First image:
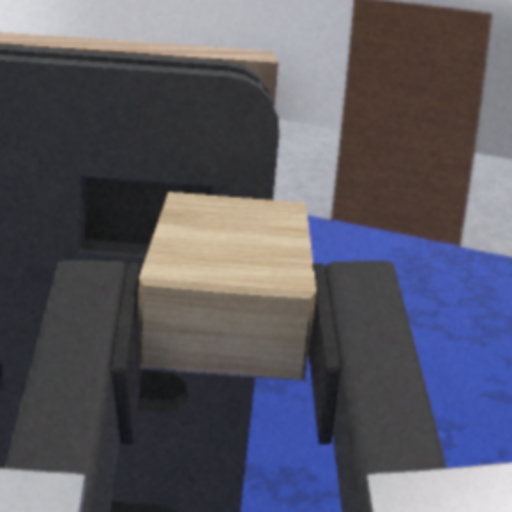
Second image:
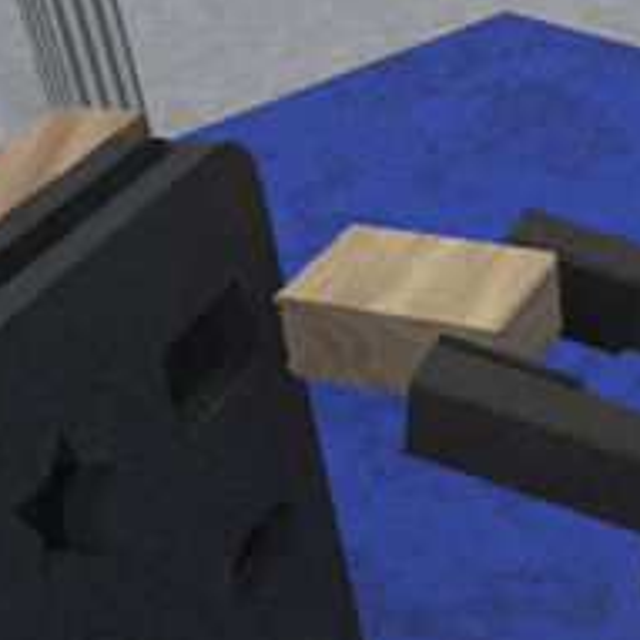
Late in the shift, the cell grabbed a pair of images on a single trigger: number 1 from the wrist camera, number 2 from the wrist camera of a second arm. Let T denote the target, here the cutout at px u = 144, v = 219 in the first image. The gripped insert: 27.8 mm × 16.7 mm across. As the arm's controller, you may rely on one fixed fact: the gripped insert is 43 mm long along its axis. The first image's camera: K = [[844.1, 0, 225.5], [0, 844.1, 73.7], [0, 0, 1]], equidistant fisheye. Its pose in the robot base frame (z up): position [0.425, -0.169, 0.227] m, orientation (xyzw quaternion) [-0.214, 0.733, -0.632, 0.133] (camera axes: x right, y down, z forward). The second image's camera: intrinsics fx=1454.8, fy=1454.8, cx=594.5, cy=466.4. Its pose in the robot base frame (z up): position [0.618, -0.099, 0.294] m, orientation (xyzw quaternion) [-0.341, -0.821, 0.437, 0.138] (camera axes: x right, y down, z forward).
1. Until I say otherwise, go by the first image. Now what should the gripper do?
Swing the gripped insert's tail end 4° right, pivoting on its leading end. Move the gripped insert 19.4 mm left and 2.6 mm away from the camera. Then guide it straight in.

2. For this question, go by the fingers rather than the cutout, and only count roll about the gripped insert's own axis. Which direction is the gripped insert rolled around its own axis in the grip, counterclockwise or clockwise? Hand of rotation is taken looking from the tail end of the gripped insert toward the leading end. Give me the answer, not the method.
clockwise

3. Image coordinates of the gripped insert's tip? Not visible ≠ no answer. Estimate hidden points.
(234, 234)

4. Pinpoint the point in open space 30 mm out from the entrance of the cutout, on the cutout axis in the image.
(133, 273)

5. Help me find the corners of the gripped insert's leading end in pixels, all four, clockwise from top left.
(173, 195), (300, 205), (294, 271), (170, 261)

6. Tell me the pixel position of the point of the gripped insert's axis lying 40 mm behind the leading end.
(224, 324)

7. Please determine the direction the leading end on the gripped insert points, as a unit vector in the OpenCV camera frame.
[0.05, -0.19, 0.98]

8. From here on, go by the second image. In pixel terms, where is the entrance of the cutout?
(214, 357)

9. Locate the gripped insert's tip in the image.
(319, 297)

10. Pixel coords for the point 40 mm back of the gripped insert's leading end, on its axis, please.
(515, 328)

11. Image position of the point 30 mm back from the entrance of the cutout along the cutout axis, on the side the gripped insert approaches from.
(365, 372)

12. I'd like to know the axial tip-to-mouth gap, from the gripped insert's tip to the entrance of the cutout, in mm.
12.2 mm

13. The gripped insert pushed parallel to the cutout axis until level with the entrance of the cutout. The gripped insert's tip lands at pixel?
(261, 292)

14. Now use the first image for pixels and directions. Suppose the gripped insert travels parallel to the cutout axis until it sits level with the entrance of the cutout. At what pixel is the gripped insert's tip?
(232, 214)
